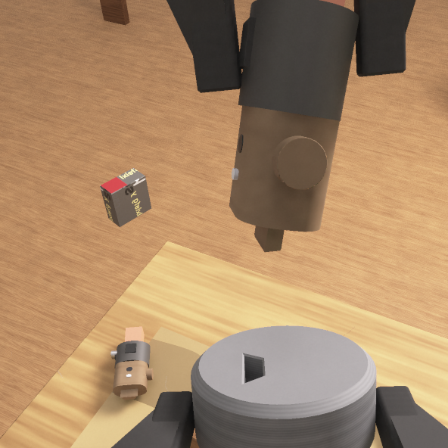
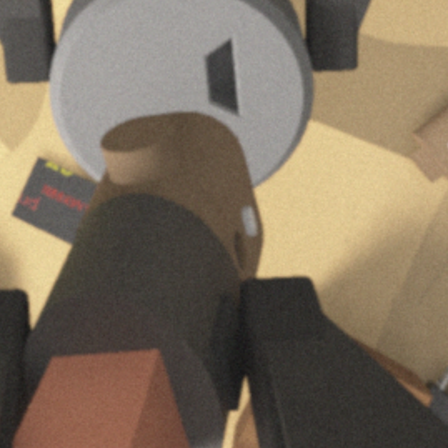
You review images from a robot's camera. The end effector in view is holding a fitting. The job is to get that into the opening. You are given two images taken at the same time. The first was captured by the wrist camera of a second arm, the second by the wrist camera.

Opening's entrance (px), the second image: (222, 78)
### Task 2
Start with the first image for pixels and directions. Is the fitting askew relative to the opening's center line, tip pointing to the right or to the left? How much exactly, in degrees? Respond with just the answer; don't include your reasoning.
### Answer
11° left
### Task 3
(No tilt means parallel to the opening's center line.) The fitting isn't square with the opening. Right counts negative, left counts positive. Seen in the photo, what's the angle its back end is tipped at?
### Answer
-11°
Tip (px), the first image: (268, 244)
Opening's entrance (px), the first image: (253, 367)
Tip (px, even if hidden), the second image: (198, 171)
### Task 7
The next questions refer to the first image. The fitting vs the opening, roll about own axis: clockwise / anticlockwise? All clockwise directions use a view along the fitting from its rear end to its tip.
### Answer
Anticlockwise
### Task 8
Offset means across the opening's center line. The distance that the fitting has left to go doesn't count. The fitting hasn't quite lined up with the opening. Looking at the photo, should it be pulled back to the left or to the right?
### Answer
It should be pulled back to the left.
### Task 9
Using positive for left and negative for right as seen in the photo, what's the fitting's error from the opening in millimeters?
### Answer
-4.1 mm
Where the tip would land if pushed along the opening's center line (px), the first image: (272, 366)
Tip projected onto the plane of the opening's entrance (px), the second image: (195, 79)
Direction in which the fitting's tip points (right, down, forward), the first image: [-0.15, 0.95, 0.27]
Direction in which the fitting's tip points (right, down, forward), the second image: [0.21, -0.37, 0.90]
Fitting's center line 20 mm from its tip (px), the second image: (168, 262)
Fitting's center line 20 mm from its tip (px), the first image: (283, 143)
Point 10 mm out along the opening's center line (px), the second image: (225, 109)
